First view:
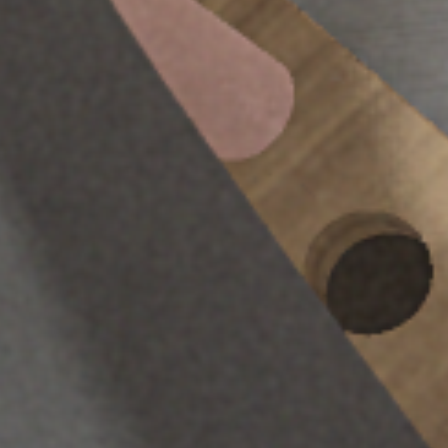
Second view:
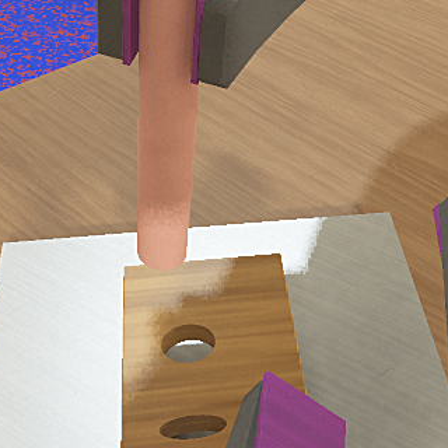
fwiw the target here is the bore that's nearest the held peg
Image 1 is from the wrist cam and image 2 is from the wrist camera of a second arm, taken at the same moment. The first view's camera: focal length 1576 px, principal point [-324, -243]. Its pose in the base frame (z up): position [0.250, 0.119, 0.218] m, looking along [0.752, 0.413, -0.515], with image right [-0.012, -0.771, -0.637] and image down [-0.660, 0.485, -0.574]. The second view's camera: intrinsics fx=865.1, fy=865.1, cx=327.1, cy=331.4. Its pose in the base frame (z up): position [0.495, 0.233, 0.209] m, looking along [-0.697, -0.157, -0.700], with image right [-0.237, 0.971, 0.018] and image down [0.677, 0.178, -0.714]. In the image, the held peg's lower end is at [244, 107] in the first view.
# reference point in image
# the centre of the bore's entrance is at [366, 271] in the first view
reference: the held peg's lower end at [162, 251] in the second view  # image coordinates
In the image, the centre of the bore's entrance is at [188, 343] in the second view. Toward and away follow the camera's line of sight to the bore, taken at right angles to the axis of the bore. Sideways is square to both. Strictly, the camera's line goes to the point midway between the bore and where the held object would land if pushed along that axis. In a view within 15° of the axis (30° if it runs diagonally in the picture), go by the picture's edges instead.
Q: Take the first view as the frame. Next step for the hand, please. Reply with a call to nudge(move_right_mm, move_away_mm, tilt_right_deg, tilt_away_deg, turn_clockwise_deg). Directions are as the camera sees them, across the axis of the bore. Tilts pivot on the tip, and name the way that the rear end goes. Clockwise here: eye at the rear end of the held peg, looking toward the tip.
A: nudge(-3.2, -1.8, 8, -9, 0)
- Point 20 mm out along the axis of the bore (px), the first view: [288, 194]
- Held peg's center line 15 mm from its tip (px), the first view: [148, 39]
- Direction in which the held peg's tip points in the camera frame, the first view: [0.77, 0.53, 0.36]
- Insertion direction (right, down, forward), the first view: [0.64, 0.57, 0.51]
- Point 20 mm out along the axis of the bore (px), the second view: [180, 287]
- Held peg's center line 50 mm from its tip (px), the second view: [169, 78]
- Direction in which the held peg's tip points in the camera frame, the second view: [-0.18, 0.60, 0.78]
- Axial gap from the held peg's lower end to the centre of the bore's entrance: 33.2 mm
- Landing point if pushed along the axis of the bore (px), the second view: [176, 348]
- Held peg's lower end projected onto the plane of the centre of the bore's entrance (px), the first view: [376, 241]
